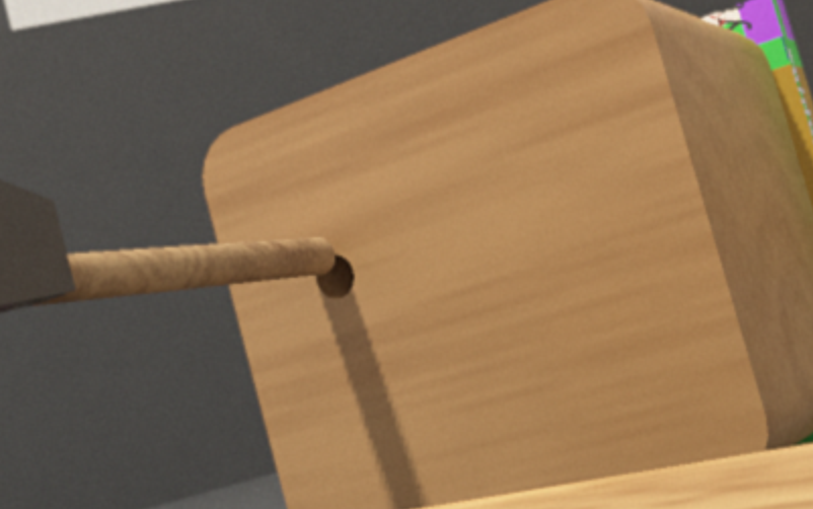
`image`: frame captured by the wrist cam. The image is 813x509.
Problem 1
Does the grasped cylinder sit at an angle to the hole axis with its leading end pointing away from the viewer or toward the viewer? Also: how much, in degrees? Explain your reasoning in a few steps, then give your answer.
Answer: If it were straight, the grasped cylinder would be seen about 31° from end-on
It's seen about 33° from end-on
Its rear end leans 33 - 31 = 2° away from the viewer, so its leading end points toward the viewer
=> 2° toward
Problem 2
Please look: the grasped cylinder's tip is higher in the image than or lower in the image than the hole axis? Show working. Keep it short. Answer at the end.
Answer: Leading end at (319, 256), hole at (335, 276)
Gap along the axis ≈ 1.2 mm
Pushed straight in, it lands at (323, 255)
Its miss has a component of 21.8 px toward the top of the picture
Scale that way ≈ 8.05 px/mm
Offset = 21.8 / 8.05 = 2.7 mm
=> higher
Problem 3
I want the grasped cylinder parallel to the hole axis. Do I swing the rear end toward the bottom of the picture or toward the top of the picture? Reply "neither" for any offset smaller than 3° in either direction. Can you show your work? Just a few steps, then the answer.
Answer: Leading end at (319, 256)
30 mm back along its center line: (163, 269)
If it were straight, that would be at (171, 267)
The difference has a component of 2.1 px toward the bottom of the picture
At about 9.49 px/mm, that's 2.1 / 9.49 = 0.2 mm
Its rear end leans asin(0.2 / 30) = 0° that way
=> neither
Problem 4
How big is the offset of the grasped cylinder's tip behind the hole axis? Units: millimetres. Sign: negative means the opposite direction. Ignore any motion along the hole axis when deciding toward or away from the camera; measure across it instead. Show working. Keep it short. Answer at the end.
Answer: Leading end at (319, 256), hole at (335, 276)
Gap along the axis ≈ 1.2 mm
Pushed straight in, it lands at (323, 255)
Its miss has a component of 9.3 px away from the viewer
Scale that way ≈ 6.93 px/mm
Offset = 9.3 / 6.93 = 1.3 mm
=> +1.3
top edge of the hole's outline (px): (333, 254)
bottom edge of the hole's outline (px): (337, 299)
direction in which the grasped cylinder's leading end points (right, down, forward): [0.50, -0.06, 0.87]
